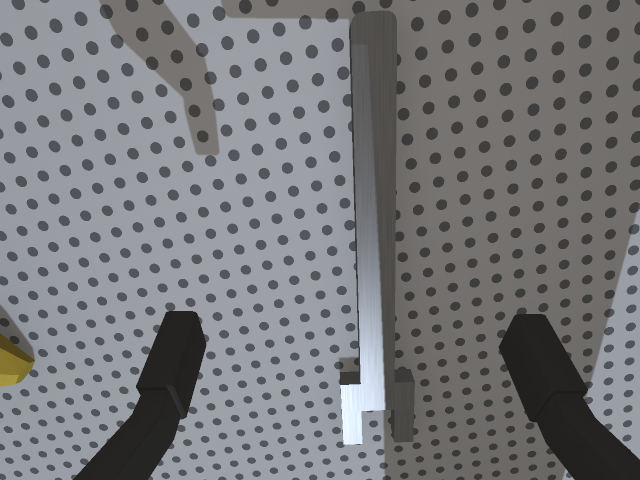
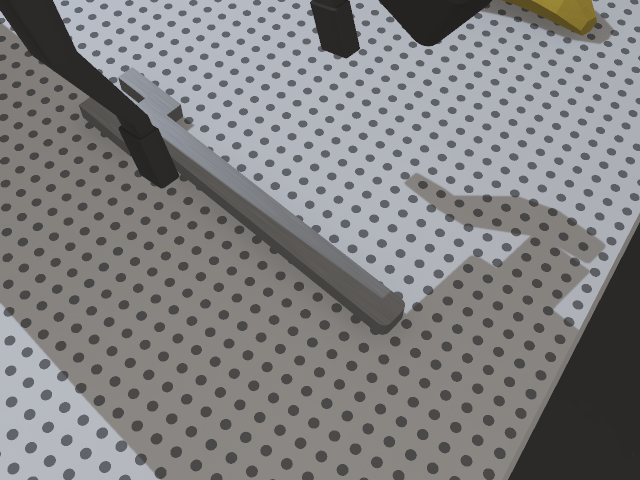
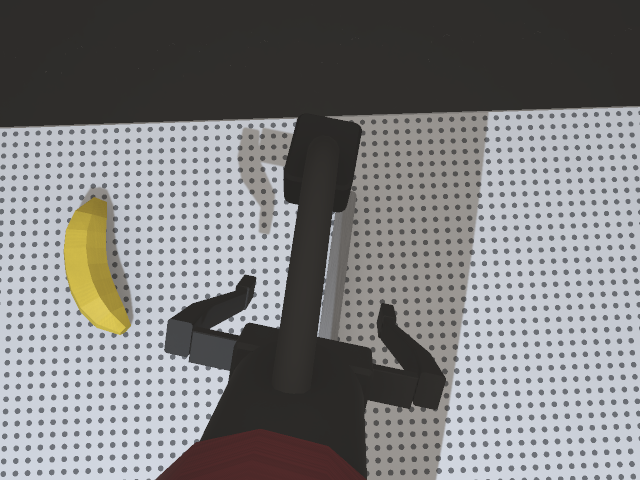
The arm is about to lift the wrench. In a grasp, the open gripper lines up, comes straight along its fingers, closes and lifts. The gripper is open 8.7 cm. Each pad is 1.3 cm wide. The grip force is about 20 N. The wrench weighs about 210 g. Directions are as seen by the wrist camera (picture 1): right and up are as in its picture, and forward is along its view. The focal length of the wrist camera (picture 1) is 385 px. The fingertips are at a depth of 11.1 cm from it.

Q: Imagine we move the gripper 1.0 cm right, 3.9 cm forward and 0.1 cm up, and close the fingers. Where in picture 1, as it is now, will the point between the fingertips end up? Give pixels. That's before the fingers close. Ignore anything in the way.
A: (369, 303)

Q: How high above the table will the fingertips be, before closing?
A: 1.6 cm

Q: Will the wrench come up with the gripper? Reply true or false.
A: false
